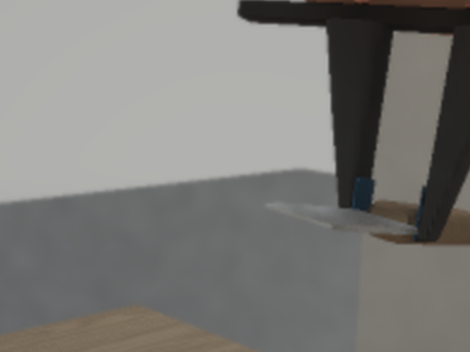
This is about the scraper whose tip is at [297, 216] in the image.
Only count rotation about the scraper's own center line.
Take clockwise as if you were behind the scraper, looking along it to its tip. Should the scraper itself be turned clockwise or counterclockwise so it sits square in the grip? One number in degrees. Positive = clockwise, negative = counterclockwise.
7
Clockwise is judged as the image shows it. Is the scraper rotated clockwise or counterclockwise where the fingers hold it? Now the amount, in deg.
7° clockwise
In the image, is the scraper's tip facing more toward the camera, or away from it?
toward
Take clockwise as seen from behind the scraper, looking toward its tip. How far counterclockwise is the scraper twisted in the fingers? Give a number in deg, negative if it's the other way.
7
